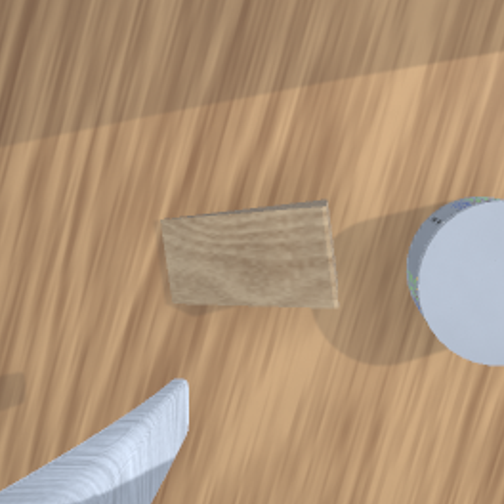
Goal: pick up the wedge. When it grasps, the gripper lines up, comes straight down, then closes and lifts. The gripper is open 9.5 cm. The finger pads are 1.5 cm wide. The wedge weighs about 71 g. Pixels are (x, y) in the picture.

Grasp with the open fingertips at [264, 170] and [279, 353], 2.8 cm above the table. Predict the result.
It's held firmly, and lifts cleanly.
